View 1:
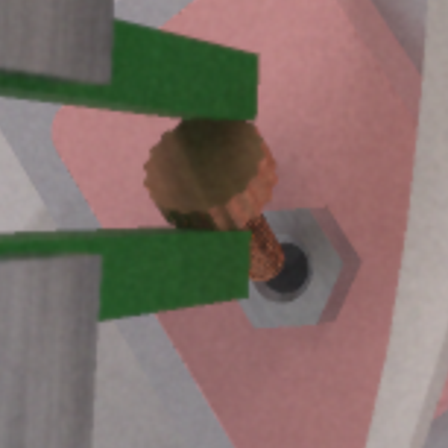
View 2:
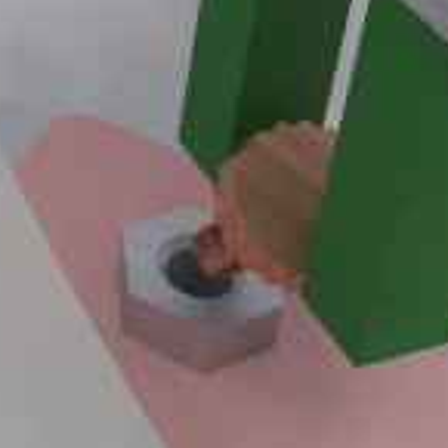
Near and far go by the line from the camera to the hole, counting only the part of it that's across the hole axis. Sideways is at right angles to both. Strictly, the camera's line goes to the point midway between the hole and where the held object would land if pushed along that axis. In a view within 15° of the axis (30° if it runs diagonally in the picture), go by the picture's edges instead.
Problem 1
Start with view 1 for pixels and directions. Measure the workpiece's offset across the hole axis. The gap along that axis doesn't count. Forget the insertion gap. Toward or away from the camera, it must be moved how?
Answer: Toward the camera
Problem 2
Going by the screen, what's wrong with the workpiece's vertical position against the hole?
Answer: It's high
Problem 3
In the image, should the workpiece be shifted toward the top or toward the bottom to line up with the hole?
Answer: Toward the bottom
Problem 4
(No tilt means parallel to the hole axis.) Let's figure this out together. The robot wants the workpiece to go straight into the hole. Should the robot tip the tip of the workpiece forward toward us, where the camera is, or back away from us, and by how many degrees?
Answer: Forward toward us, 9.4 degrees.
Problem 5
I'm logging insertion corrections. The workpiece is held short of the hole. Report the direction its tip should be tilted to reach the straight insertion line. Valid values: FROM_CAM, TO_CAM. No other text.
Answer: TO_CAM
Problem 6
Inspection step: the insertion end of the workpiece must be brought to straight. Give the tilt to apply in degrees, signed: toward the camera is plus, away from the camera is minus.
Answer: 9.4°
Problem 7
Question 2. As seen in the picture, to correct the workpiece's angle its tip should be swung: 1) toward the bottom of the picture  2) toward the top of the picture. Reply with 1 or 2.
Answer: 2
